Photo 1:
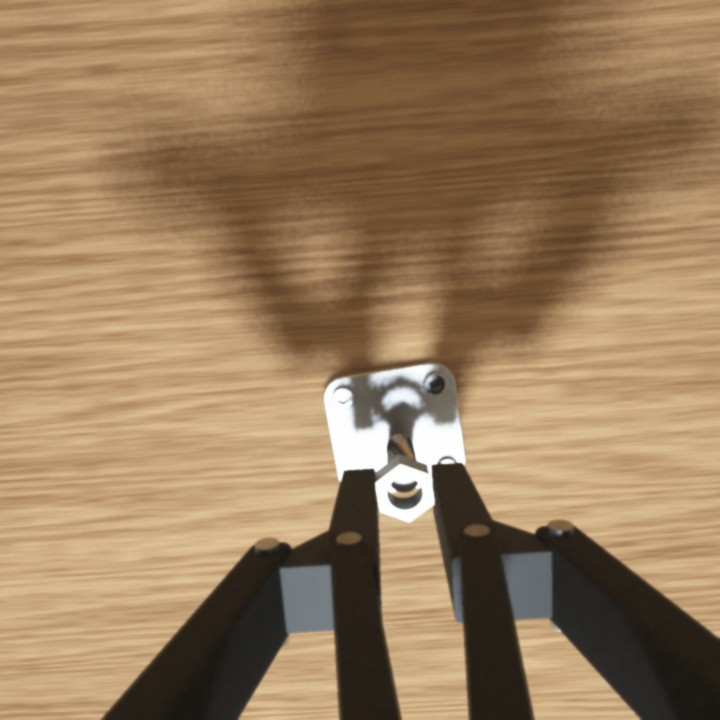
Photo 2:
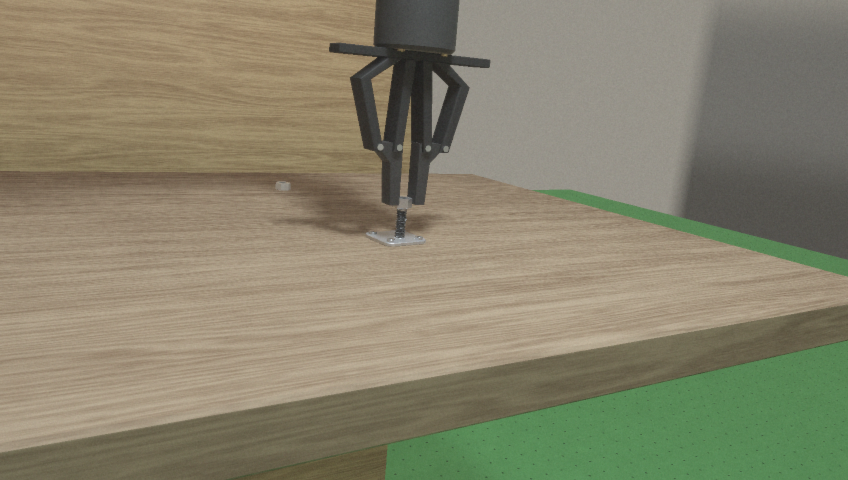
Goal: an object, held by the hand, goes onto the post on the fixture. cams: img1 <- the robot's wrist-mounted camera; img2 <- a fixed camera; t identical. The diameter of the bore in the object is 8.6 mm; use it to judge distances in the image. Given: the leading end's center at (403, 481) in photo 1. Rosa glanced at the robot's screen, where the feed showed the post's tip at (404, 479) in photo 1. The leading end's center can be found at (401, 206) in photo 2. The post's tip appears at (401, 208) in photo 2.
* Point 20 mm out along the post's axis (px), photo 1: (408, 516)
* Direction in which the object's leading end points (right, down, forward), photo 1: [0.01, -0.25, 0.97]
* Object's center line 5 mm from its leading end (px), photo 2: (402, 200)
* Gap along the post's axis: 1.4 mm
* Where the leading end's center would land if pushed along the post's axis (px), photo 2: (401, 208)
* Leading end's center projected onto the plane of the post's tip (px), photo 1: (403, 479)
